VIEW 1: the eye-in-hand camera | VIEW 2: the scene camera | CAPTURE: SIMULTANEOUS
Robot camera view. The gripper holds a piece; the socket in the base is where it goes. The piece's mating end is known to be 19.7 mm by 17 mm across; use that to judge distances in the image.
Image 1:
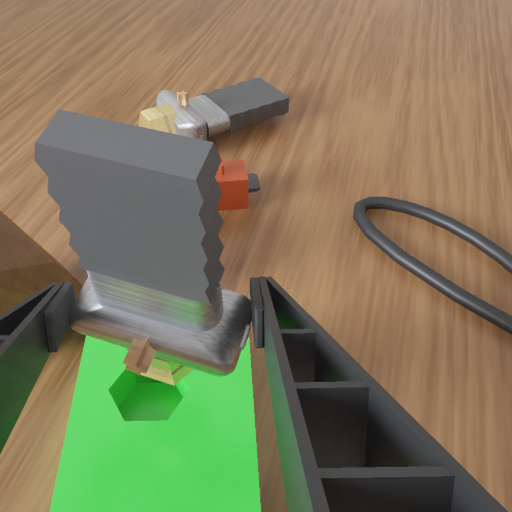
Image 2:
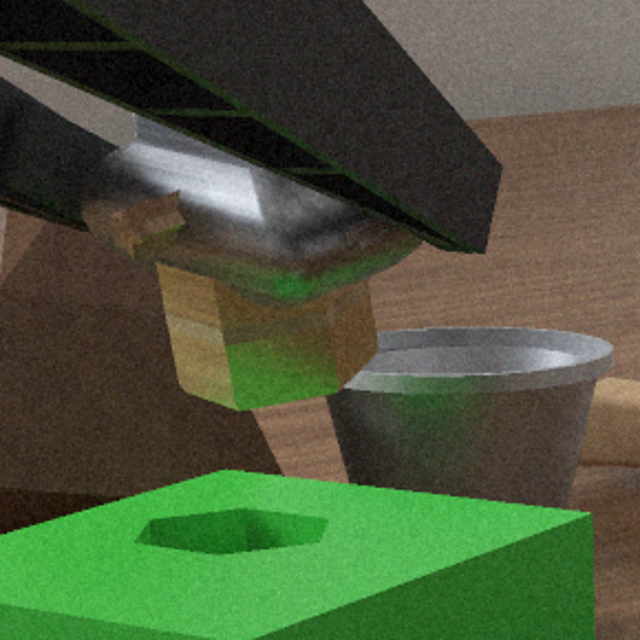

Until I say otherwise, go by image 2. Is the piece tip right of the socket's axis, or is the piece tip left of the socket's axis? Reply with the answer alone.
right
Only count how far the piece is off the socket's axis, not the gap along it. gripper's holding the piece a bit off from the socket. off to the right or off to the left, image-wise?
to the right
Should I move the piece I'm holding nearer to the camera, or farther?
I should move it farther.
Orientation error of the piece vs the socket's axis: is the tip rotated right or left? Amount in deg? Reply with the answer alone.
right, 8 degrees
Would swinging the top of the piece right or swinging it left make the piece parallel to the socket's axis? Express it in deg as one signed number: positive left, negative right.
-8
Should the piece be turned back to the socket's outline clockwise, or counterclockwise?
counterclockwise
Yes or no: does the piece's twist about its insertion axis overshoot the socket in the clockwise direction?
Yes
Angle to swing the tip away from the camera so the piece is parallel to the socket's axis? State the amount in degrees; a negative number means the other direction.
-10
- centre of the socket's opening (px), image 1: [148, 389]
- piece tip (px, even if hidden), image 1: [168, 348]
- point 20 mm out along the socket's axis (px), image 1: [140, 339]
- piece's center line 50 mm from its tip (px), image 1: [140, 219]
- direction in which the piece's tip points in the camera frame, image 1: [0.04, 0.59, 0.81]
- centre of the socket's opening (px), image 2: [232, 530]
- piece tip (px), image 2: [280, 374]
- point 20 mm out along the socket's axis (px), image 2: [225, 331]
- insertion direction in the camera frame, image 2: [0.04, 0.99, 0.13]
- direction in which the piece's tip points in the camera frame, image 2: [0.19, 0.94, 0.29]
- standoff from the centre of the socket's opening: 16 mm
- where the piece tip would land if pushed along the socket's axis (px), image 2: [286, 537]
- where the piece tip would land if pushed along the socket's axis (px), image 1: [173, 387]
